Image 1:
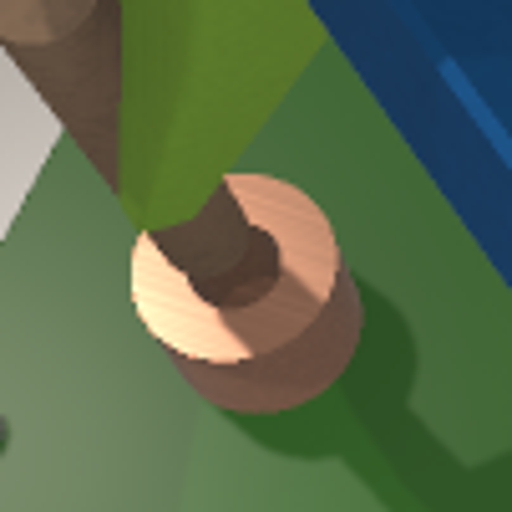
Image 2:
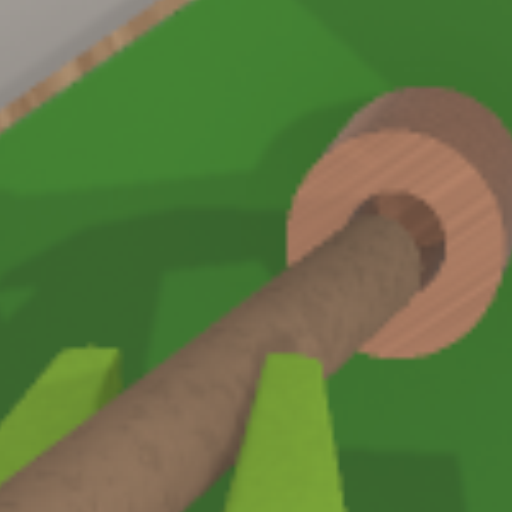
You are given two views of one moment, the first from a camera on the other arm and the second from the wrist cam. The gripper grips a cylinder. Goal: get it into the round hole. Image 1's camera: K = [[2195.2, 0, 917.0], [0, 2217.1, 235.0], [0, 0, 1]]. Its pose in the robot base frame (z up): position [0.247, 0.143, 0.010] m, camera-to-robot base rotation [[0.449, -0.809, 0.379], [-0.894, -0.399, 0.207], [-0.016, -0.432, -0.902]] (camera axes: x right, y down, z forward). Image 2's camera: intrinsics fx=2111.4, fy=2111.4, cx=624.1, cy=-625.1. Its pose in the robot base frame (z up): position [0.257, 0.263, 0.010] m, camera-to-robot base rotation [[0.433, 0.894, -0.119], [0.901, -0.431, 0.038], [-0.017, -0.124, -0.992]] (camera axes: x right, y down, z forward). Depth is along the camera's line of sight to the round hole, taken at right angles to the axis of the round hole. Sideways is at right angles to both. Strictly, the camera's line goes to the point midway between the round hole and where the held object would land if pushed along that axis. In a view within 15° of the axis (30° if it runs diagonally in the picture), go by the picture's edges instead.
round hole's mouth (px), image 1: (234, 265)
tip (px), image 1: (204, 234)
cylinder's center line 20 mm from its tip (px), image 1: (151, 155)
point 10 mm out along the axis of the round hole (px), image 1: (206, 213)
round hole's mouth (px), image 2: (394, 244)
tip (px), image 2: (374, 265)
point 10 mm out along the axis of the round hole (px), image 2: (365, 293)
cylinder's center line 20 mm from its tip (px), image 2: (256, 364)
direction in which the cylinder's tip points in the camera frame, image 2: [0.24, 0.11, 0.96]
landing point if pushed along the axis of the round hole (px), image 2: (394, 232)
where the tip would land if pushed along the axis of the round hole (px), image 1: (225, 271)

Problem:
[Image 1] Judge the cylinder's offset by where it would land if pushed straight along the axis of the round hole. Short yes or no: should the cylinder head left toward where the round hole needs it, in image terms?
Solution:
No

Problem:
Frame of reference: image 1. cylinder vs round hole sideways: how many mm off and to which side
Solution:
0.9 mm, left

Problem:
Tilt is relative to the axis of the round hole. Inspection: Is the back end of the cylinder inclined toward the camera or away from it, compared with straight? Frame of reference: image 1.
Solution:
The back end is inclined 8.9° toward the camera.

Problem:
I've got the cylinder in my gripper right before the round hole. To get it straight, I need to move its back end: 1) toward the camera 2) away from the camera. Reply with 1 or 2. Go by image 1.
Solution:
2
